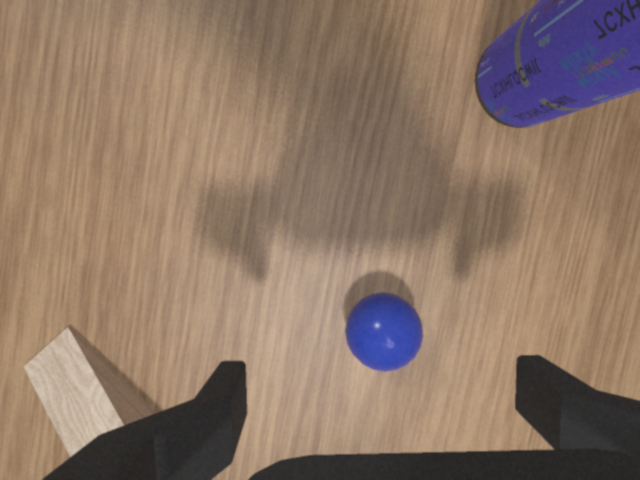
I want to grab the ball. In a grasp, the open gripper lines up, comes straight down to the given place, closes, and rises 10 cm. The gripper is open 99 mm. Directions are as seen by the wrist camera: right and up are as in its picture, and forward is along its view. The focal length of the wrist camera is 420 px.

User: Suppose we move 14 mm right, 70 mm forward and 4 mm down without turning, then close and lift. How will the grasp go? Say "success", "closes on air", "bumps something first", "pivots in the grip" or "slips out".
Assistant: success

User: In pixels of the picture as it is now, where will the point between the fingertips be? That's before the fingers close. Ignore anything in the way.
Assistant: [387, 348]

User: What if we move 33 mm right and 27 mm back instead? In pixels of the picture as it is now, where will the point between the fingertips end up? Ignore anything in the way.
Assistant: [502, 417]

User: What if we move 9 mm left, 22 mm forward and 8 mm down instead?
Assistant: [353, 386]
